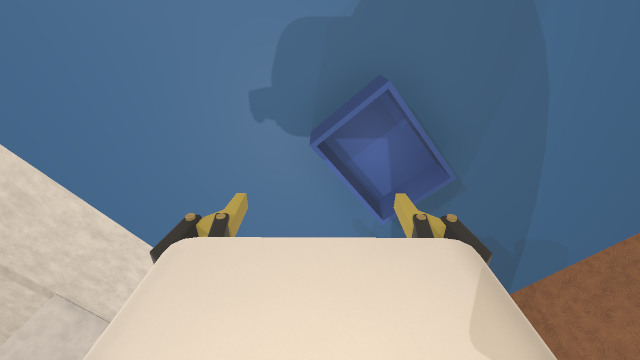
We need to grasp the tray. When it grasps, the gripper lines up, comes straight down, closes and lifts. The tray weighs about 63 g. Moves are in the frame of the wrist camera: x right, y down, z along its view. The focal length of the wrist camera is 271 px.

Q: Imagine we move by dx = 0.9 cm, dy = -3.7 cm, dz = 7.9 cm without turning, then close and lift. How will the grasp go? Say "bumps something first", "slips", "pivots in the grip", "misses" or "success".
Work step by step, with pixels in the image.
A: Open fingertips: (280, 152) and (379, 152)
Their height above the table: 1.5 cm
Way in: clear.
The fingers overlap it by 2.2 cm from their tips.
Width at the pads: 1.3 cm
Once gripped, the pads press on it head-on.
Weight: about 63 g
Center of mass: (379, 152), 4.7 cm horizontally from the middle of where it's gripped
The pads can hold that.
Answer: success
